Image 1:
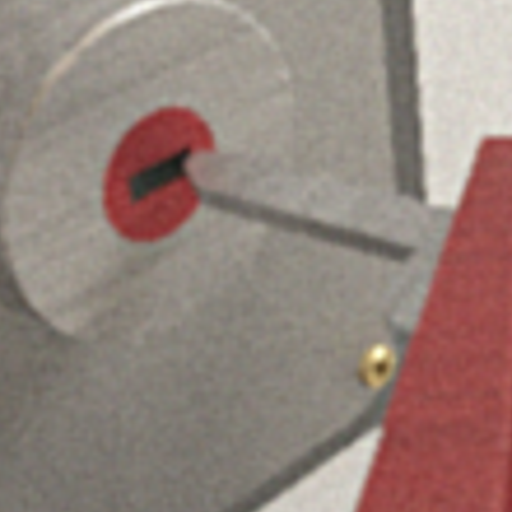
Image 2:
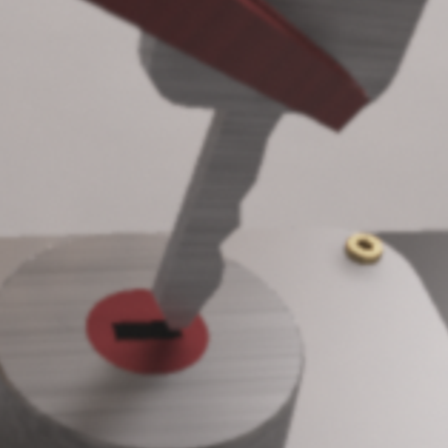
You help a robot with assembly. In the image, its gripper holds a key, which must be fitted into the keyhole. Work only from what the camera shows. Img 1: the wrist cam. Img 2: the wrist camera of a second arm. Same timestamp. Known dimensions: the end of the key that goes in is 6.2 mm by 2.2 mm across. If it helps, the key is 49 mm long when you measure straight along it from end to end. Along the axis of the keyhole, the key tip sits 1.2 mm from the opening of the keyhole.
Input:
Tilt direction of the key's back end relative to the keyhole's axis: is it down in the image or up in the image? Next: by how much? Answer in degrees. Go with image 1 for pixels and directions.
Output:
7° up
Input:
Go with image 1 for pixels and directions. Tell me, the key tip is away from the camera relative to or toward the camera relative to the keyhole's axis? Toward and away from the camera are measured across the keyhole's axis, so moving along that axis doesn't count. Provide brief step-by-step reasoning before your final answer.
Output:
Image 1: tip at [193, 167], keyhole at [160, 174]
Image 2: tip at [175, 321], keyhole at [147, 330]
Let g be the gap along the axis, d the offset away from image 1's camera, and s the offset downward in image 1
s ≈ -1.7 mm
In image 1 it looks 2.2 mm out along the axis: 0.72 g + 0.7 d = 2.2
In image 2 it looks 1.3 mm out along the axis: 0.74 g - 0.3 d - 0.6 s = 1.3
Solving: g = 1.2 mm, d = 1.9 mm
Answer: Away
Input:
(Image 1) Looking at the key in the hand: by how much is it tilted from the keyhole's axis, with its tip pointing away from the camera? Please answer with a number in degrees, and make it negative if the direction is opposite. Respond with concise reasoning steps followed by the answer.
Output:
Tip at [193, 167]
20 mm back along its center line: [390, 221]
If it were straight, that would be at [364, 245]
The difference has a component of 15.8 px away from the camera
At about 7.77 px/mm, that's 15.8 / 7.77 = 2.0 mm
Its back end leans asin(2.0 / 20) = 6° that way, so its tip points toward the camera
Answer: -6
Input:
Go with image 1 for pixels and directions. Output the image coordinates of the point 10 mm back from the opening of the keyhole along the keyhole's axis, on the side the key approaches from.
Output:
[242, 212]
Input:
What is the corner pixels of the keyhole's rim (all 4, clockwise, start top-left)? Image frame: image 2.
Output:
[110, 322], [178, 319], [184, 338], [115, 342]
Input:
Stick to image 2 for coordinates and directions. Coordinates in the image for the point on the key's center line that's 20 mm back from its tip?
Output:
[237, 152]
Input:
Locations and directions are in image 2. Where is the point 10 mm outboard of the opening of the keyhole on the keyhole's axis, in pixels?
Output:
[159, 250]
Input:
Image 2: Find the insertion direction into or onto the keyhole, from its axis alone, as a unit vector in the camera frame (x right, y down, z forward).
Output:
[-0.11, 0.84, 0.53]
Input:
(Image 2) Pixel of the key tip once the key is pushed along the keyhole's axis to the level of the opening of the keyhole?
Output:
[173, 330]
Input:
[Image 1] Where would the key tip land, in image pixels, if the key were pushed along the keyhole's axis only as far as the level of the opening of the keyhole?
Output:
[184, 163]
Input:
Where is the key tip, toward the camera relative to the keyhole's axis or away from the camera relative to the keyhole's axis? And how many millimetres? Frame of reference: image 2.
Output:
0.7 mm away
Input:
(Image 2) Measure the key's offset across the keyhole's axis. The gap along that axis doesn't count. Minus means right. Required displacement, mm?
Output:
2.5 mm
